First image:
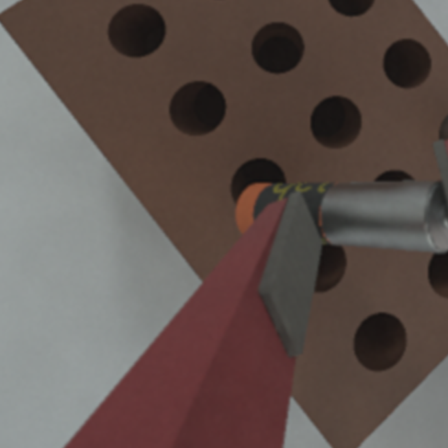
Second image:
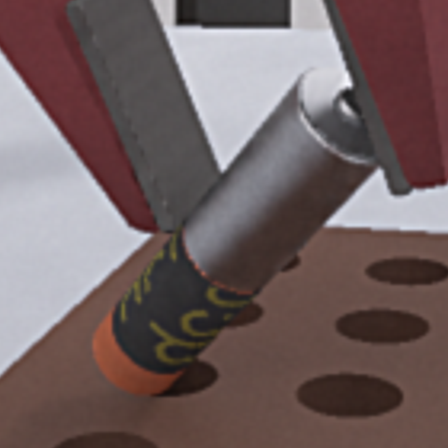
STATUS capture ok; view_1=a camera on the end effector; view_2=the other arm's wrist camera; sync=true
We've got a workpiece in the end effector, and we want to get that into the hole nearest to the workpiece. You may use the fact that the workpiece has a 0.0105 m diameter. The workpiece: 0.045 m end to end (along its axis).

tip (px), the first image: x=255, y=210
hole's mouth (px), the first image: x=258, y=186
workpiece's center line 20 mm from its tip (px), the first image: x=328, y=212
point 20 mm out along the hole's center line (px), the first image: x=253, y=206
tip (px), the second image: x=134, y=356
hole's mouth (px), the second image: x=168, y=375
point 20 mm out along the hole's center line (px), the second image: x=162, y=209
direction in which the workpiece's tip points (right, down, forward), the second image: [-0.40, 0.46, 0.79]
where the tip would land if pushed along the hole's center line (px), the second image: x=135, y=383
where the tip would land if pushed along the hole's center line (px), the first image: x=256, y=207

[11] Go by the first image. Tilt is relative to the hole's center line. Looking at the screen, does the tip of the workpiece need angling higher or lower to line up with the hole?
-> Higher

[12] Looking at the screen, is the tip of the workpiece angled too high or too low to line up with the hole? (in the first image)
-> Too low

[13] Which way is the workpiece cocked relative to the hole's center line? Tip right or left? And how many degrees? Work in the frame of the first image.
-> 43 degrees left

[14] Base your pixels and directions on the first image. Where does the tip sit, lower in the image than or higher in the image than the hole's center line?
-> lower

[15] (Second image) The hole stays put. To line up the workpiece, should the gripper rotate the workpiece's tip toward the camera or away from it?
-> Rotate the tip 36° toward the camera.

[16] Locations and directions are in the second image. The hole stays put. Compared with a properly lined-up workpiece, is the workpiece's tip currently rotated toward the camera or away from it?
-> The tip is rotated 36° away from the camera.

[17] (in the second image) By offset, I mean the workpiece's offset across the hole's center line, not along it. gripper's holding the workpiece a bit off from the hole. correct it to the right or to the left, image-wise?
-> to the right

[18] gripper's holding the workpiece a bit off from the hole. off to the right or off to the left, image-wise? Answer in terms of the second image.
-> to the left
